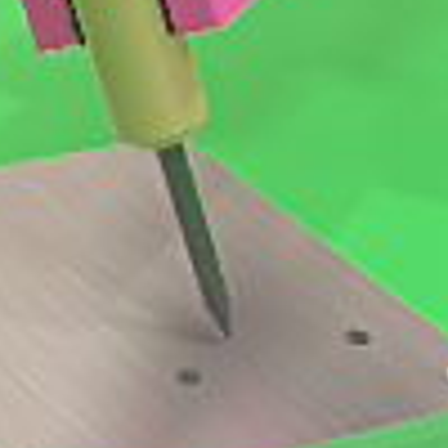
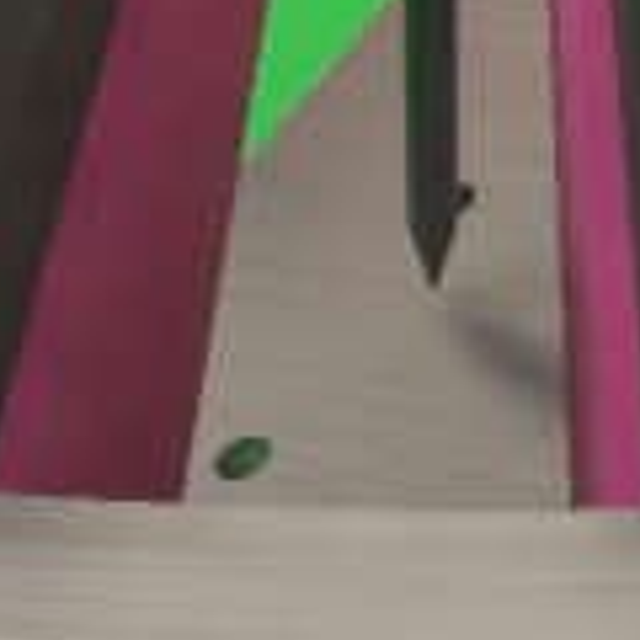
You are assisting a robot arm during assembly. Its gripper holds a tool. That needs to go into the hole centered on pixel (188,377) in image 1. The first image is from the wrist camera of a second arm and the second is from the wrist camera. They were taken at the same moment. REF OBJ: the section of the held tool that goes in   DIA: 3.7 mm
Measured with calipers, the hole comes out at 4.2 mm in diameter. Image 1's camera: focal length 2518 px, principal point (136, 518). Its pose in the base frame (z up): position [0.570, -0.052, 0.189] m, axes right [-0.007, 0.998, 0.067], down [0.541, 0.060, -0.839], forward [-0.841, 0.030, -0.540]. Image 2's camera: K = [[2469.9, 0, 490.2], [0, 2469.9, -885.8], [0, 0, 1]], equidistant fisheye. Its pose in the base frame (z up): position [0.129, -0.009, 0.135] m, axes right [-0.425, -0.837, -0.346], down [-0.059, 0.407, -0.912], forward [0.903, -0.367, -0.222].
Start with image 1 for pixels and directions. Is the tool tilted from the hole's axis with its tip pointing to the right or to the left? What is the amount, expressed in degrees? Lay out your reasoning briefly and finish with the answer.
Tip at (228, 337)
30 mm back along its center line: (165, 135)
If it were straight, that would be at (248, 133)
The difference has a component of 82.5 px to the left
At about 7.73 px/mm, that's 82.5 / 7.73 = 10.7 mm
Its rear end leans asin(10.7 / 30) = 21° that way, so its tip points to the right
=> right, 21°
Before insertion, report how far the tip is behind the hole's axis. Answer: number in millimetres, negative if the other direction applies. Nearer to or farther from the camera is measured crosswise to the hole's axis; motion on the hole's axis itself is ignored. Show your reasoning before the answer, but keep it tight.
Image 1: tip at (228, 337), hole at (188, 377)
Image 2: tip at (433, 285), hole at (449, 201)
Let g be the gap along the axis, d the offset away from image 1's camera, and s the offset to the right in image 1
s ≈ 4.8 mm
In image 1 it looks 5.8 mm out along the axis: 0.87 g + 0.49 d = 5.8
In image 2 it looks -5.0 mm out along the axis: 0.81 g - 0.58 d - 0.07 s = -5.0
Solving: g = 1.2 mm, d = 9.7 mm
=> 9.7
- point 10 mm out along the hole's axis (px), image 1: (194, 310)
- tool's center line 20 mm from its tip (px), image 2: (430, 45)
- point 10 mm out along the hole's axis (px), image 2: (400, 102)
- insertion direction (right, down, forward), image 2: [0.35, 0.91, 0.22]
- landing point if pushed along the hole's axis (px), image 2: (439, 297)
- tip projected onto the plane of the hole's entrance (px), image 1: (227, 345)
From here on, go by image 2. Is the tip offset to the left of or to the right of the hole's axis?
left
